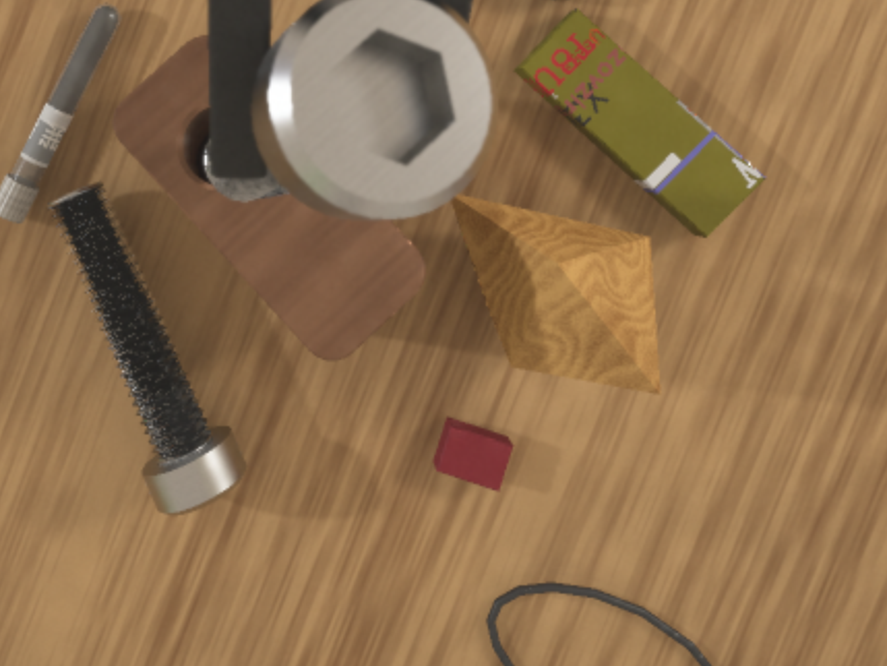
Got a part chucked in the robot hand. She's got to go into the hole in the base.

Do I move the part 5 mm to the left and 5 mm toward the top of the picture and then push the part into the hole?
Not yet. Tilt the part's back end 11° to the left, pivoting on its leading end. Then make that move, and push it straight in.
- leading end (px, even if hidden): (243, 161)
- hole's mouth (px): (223, 144)
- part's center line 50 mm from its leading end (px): (292, 139)
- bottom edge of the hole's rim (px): (223, 186)
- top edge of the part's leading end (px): (243, 124)
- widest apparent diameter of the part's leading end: 74 px
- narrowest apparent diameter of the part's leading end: 72 px
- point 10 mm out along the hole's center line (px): (222, 141)
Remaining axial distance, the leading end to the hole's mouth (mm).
Hard to tell when looking along the axis: probably 1 to 24 mm. A look from the side would help.
